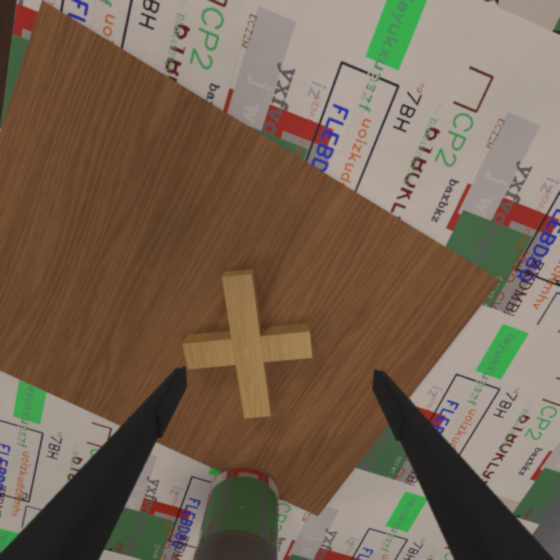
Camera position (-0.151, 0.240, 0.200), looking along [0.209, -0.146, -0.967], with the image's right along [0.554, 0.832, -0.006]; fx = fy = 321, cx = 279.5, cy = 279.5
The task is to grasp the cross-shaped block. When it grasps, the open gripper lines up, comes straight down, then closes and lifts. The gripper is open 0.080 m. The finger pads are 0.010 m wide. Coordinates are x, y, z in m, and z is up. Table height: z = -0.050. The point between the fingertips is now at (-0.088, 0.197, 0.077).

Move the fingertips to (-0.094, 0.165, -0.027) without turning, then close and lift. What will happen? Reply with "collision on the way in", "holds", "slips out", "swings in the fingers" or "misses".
misses
